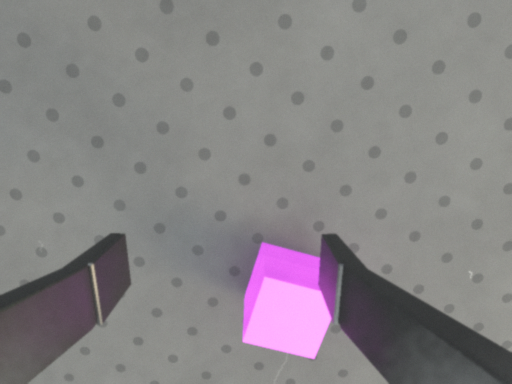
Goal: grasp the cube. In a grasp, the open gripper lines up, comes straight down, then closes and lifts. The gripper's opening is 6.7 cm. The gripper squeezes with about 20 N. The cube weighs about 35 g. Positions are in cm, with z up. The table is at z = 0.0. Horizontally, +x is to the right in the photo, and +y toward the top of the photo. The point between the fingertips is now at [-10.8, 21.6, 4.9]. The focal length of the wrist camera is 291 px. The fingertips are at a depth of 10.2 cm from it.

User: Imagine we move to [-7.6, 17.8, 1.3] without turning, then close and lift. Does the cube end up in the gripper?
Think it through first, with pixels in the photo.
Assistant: Open fingertips: [229, 292] and [361, 292]
Their height above the table: 1.3 cm
Way in: clear.
The fingers overlap it by 2.1 cm from their tips.
Width at the pads: 3.7 cm
Once gripped, the pads press on it head-on.
Weight: about 35 g
Center of mass: [286, 296], 0.1 cm horizontally from the middle of where it's gripped
The pads can hold that.
Answer: Yes.
